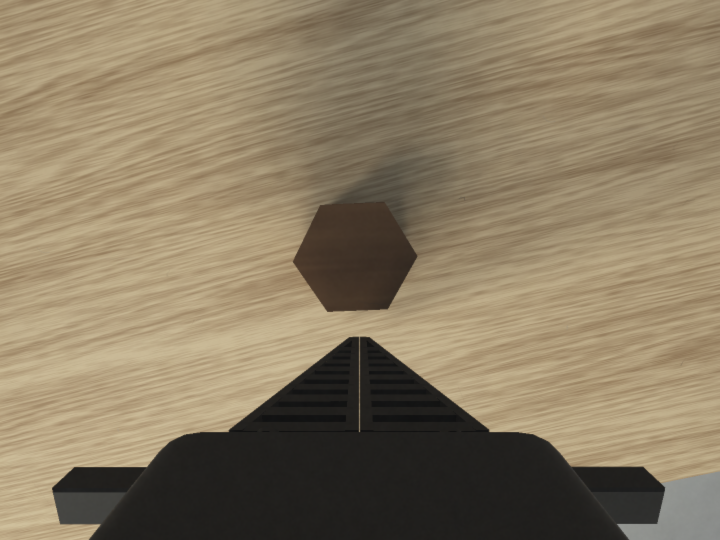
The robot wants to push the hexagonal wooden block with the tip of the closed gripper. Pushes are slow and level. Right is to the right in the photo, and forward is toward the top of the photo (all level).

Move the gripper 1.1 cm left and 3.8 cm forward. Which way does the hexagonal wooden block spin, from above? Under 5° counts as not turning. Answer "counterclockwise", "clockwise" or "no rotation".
clockwise

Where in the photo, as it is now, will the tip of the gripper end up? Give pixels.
(329, 252)

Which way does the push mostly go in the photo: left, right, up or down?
up

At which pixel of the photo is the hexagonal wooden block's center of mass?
(355, 252)
